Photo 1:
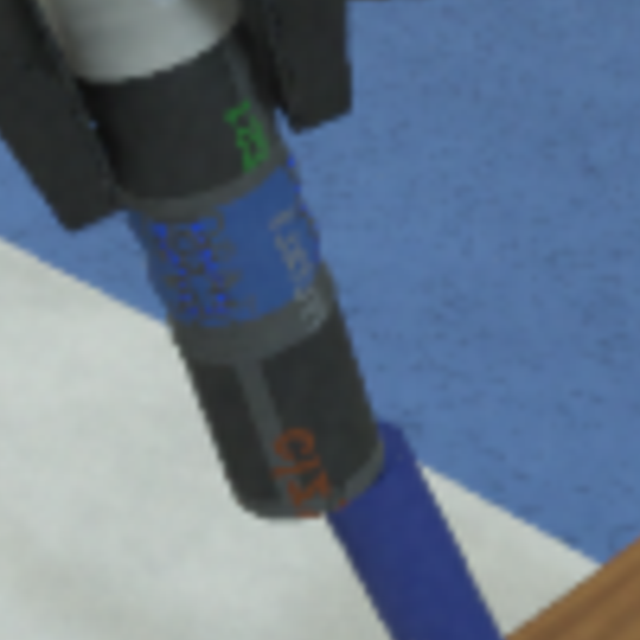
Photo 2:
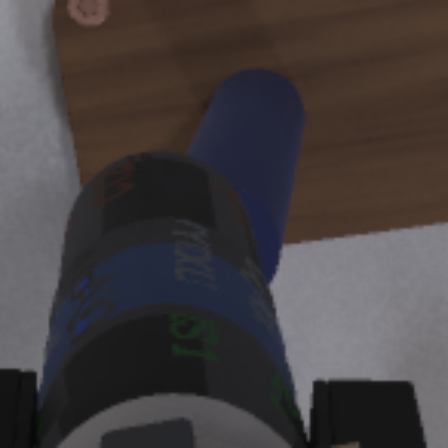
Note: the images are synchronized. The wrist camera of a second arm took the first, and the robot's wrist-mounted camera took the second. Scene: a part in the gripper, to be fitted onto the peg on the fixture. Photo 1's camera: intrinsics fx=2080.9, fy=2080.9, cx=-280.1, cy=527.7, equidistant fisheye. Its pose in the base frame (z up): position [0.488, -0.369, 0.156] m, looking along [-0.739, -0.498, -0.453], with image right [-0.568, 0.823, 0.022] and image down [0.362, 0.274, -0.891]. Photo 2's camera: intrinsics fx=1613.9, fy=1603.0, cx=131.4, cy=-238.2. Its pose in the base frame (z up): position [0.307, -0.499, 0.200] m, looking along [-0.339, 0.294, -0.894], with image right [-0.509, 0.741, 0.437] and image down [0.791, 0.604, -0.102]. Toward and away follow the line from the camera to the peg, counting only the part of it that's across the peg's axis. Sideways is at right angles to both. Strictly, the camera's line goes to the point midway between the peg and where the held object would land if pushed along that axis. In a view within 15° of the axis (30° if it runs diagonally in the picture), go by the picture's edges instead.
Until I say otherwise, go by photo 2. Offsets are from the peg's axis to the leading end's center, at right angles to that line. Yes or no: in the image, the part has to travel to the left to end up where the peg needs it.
No
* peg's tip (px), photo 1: (354, 457)
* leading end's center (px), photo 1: (307, 469)
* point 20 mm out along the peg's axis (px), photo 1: (279, 318)
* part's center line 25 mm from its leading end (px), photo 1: (242, 280)
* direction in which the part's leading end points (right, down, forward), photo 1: [0.41, 0.74, 0.53]
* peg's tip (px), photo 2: (215, 246)
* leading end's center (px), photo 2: (158, 243)
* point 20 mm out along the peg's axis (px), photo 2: (191, 321)
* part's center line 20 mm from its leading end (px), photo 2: (163, 324)
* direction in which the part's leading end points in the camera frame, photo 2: [0.00, -0.02, 1.00]
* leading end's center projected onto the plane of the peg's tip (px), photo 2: (160, 238)
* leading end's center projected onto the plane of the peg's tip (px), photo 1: (312, 478)
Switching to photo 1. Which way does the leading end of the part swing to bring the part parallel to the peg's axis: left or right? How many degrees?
8 deg right
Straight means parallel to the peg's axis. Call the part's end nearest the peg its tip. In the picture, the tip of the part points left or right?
left
